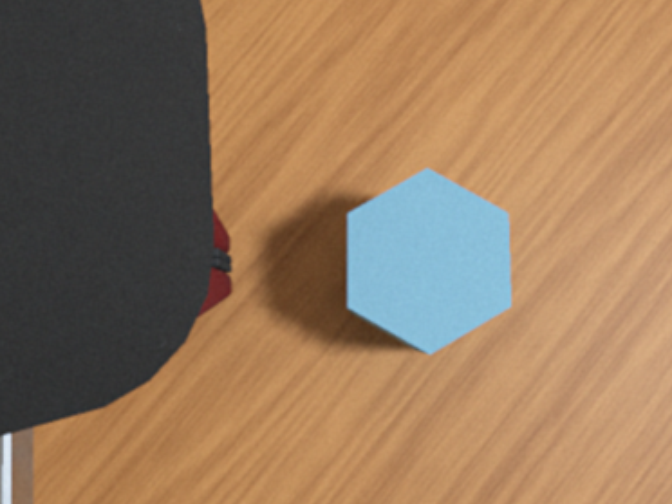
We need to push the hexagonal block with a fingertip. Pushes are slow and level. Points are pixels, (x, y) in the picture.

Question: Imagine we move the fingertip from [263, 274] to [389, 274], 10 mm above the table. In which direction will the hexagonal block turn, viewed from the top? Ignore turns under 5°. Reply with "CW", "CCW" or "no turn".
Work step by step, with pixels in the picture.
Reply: In the picture, it goes mostly right.
The center of mass is at [421, 268]. Projected to the push's height, it's at [418, 271].
The push's line passes through the center of mass.
Pushing right, through the center of mass, slides it with almost no turn.
Answer: no turn
